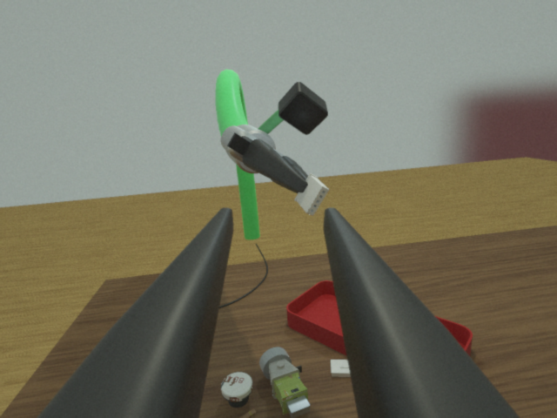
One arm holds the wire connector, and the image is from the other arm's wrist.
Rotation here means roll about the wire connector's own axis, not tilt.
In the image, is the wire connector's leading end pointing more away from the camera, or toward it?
toward
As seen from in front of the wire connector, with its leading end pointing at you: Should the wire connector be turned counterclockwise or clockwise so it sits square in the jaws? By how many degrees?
clockwise, 5 degrees
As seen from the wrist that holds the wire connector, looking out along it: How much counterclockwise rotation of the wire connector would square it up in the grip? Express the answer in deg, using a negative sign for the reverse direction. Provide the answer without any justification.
5
